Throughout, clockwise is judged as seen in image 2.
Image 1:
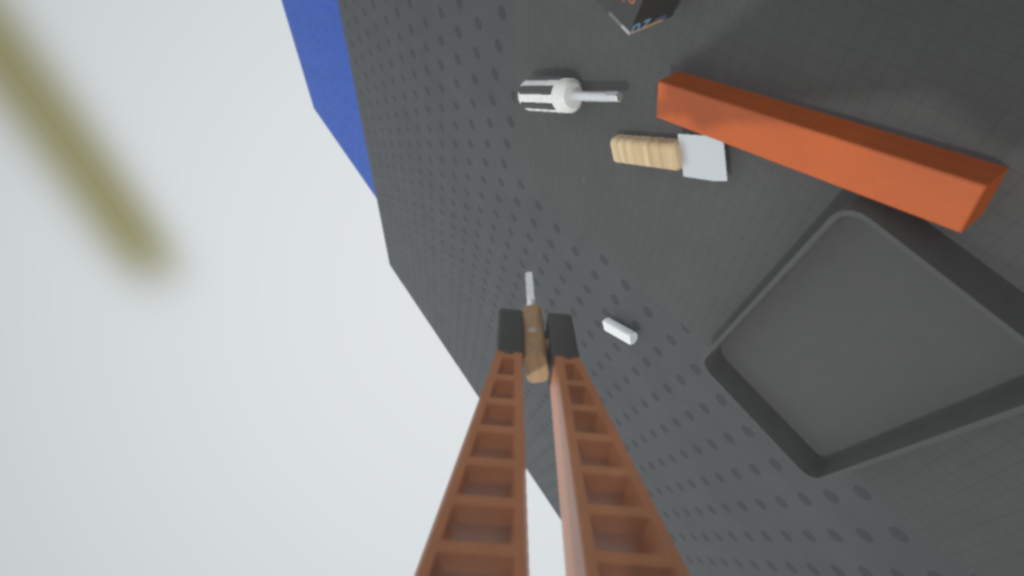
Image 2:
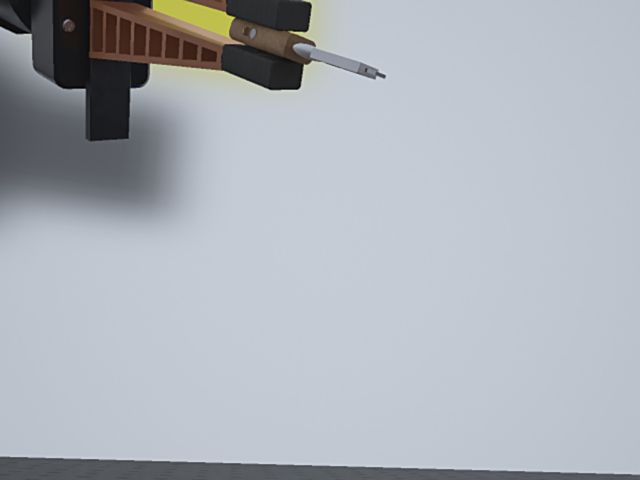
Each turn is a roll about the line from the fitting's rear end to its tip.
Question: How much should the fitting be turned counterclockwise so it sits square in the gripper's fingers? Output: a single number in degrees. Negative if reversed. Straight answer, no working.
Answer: 14.8
